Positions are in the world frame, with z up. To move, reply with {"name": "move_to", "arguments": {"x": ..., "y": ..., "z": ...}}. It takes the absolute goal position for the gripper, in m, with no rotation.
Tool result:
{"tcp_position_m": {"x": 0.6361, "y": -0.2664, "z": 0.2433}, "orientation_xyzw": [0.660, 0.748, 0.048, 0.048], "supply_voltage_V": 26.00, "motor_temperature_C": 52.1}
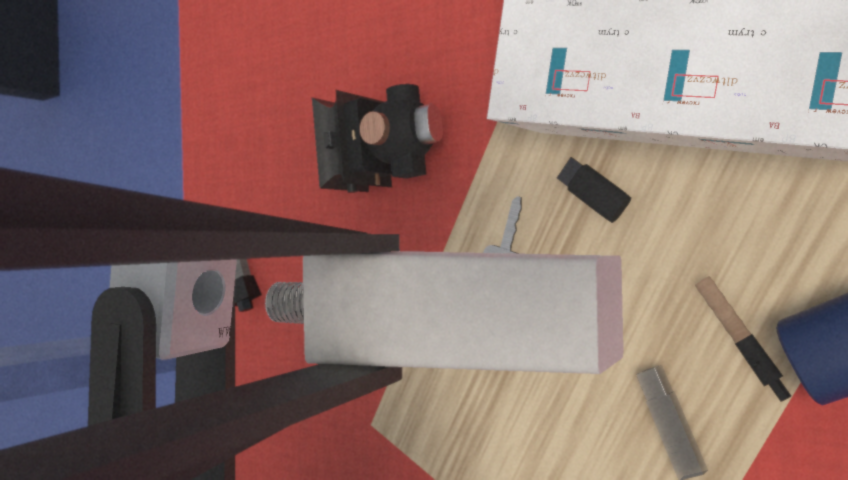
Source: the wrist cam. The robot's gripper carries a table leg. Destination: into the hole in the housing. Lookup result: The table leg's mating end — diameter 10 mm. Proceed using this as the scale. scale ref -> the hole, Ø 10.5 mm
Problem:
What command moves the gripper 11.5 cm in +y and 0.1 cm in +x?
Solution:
{"name": "move_to", "arguments": {"x": 0.6371, "y": -0.1514, "z": 0.2433}}
